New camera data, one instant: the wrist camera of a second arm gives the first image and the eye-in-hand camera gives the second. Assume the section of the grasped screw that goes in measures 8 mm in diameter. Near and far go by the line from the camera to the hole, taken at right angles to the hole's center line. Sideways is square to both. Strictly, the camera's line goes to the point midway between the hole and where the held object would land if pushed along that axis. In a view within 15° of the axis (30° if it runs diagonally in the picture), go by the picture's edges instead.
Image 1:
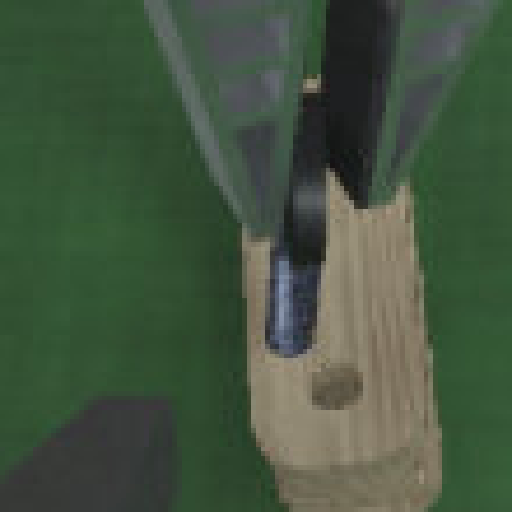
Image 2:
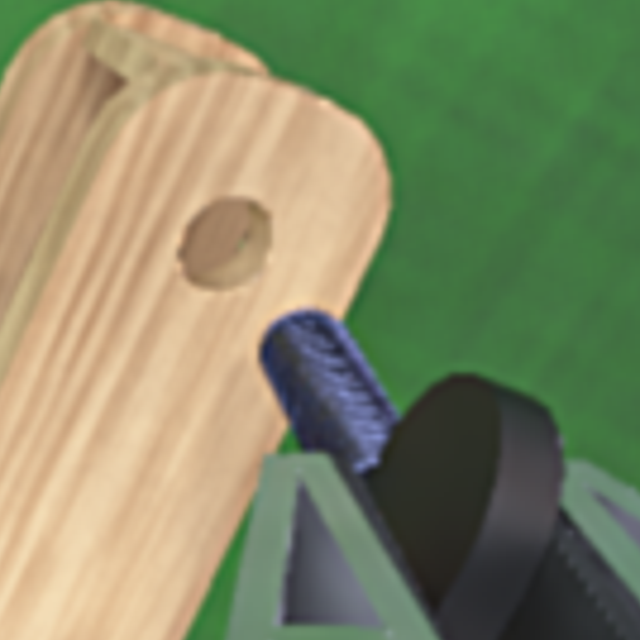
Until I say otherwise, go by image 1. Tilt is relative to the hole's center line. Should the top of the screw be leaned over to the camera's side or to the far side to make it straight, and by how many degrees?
To the camera's side, 2.2 degrees.
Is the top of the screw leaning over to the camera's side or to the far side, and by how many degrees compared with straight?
To the far side, 2.2 degrees.
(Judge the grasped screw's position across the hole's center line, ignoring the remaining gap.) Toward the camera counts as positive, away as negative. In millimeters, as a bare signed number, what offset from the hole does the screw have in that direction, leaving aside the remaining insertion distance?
-6
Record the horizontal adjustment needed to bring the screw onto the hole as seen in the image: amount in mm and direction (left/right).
5 mm right
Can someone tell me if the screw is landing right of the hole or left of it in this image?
It's landing left of it.
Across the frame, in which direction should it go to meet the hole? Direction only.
right
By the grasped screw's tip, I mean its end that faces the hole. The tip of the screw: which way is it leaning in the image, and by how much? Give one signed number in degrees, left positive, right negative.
14.8°
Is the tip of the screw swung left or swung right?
It's swung left.
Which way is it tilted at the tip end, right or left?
left
